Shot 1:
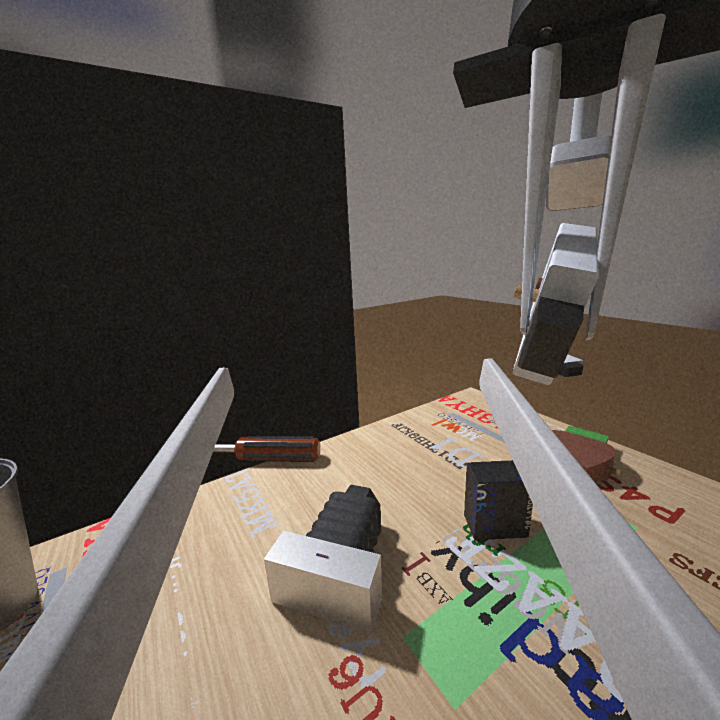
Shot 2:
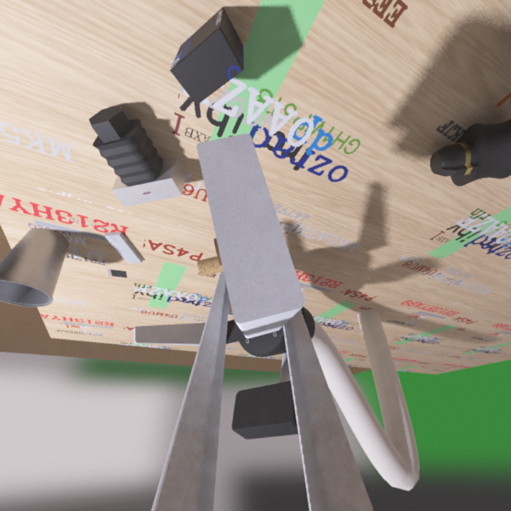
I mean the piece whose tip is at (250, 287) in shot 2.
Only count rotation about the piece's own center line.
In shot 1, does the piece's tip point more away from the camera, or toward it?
toward
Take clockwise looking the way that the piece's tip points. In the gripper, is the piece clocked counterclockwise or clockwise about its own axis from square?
counterclockwise
